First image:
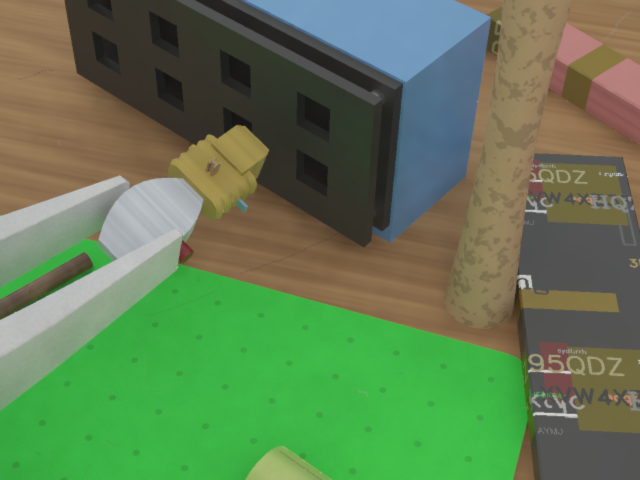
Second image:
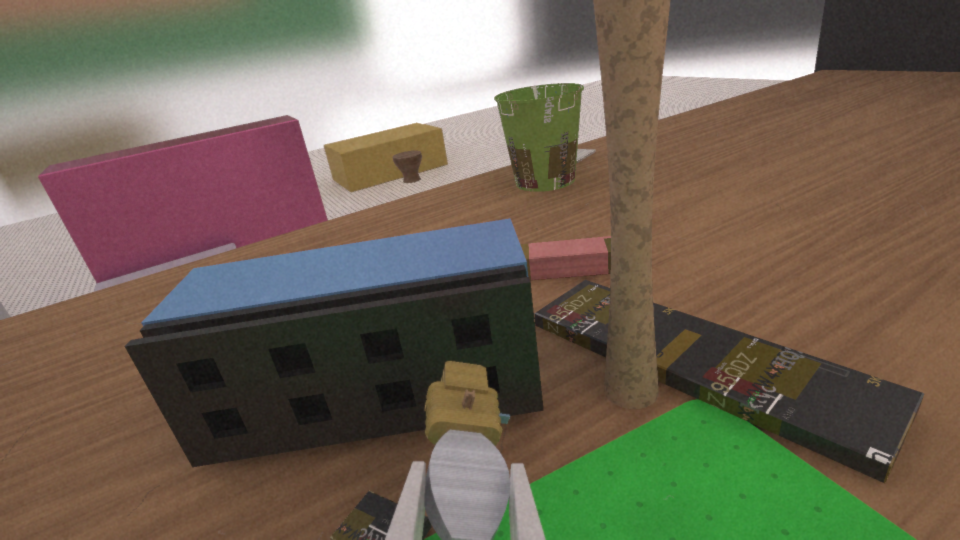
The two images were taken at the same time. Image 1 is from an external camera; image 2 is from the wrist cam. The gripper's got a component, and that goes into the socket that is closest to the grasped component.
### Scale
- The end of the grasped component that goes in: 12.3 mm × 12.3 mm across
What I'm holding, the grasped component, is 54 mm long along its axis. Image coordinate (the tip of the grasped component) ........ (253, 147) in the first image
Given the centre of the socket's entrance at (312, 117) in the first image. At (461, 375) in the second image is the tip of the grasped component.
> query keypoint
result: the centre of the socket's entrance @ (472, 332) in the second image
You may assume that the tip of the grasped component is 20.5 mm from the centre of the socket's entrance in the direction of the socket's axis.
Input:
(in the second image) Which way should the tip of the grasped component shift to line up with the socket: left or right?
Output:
Right
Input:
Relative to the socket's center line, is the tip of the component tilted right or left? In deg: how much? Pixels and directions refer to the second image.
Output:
1.1° right
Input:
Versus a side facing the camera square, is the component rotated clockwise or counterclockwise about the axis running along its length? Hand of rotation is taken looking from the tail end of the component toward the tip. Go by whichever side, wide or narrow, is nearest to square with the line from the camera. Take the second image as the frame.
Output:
Clockwise
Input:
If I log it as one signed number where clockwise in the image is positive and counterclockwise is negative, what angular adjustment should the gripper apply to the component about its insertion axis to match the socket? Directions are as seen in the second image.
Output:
-20.7°
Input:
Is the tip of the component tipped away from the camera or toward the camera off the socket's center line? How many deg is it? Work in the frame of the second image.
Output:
2.1° toward
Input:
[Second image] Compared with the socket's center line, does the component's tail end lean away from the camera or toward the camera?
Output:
Away
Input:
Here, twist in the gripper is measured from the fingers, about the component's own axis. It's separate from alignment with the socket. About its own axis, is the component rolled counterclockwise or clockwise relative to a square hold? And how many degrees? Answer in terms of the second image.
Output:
11.6° clockwise
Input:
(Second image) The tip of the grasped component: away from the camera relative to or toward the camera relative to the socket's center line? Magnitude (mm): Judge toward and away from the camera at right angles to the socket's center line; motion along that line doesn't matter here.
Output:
1.7 mm away
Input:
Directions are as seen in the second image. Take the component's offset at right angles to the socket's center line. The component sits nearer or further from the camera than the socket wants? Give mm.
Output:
Further, 1.7 mm.
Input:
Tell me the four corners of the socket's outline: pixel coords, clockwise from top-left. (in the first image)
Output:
(296, 91), (330, 109), (328, 142), (296, 124)
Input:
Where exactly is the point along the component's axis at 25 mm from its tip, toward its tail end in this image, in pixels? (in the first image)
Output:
(190, 193)
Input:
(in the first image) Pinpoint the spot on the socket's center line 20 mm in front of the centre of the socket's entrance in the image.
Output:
(267, 150)
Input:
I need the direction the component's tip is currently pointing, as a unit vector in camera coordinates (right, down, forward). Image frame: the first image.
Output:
[0.66, -0.55, 0.51]
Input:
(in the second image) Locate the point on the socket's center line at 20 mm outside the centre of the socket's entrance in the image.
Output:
(476, 368)
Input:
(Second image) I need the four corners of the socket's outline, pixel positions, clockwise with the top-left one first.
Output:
(451, 319), (488, 313), (492, 344), (456, 349)
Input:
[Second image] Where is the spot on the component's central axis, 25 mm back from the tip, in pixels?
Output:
(464, 438)
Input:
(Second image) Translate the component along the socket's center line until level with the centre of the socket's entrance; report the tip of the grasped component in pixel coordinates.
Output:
(458, 337)
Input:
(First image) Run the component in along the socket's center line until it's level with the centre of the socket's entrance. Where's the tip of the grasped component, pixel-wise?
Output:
(300, 113)
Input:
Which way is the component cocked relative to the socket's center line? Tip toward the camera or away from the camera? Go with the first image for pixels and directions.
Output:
Toward
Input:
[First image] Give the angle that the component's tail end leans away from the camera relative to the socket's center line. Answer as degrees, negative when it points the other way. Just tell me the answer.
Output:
2.3
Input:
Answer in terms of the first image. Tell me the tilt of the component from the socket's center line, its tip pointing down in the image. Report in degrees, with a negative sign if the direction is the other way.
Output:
-0.2
